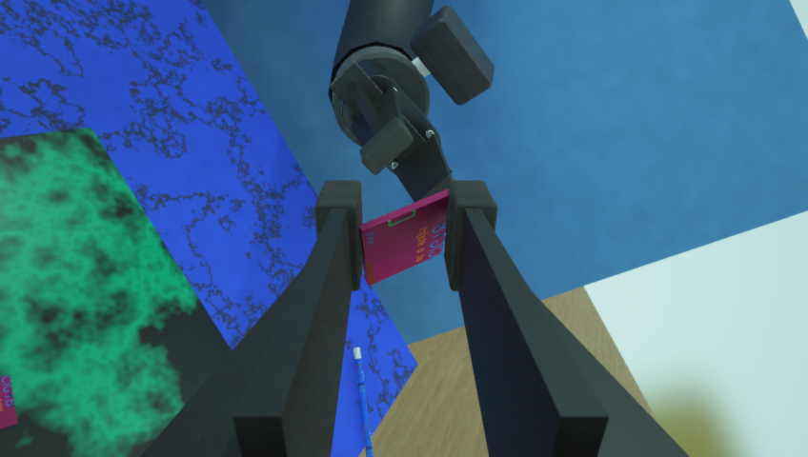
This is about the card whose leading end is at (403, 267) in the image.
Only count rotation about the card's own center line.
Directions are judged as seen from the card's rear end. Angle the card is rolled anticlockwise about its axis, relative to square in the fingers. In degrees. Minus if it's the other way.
26

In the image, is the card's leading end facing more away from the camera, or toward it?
away
